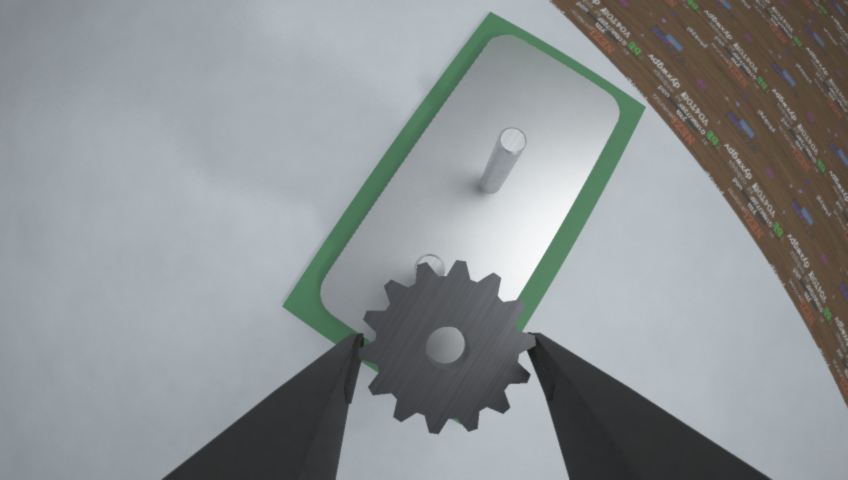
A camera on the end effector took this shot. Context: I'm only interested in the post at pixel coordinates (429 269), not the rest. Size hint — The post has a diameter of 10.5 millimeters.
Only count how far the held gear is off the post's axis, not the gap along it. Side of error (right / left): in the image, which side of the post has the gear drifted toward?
Right

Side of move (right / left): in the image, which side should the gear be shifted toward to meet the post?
Left

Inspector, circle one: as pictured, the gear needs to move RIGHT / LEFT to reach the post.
Left

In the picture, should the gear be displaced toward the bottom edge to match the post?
No
